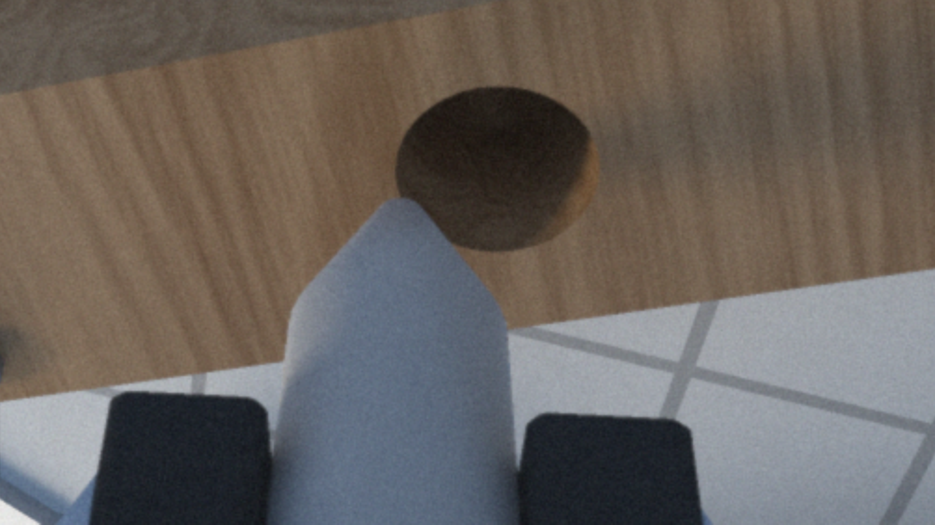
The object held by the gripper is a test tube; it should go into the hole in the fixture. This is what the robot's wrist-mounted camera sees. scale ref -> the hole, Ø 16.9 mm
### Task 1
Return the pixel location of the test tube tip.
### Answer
[400, 217]

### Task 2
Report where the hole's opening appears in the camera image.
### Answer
[496, 172]

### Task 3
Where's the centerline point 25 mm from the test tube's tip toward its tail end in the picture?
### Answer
[394, 444]

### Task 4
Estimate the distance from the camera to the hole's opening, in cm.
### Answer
12.1 cm

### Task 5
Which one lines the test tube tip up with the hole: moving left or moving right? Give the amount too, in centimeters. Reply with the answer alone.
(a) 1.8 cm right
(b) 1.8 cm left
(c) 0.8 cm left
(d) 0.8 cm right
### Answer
d

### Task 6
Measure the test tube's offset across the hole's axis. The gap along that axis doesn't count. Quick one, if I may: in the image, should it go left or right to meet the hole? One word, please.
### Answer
right

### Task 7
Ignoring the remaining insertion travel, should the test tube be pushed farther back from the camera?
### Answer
No.

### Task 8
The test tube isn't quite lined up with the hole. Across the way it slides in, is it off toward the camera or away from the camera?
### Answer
away

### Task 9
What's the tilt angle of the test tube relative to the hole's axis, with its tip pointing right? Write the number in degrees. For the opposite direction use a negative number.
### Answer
0
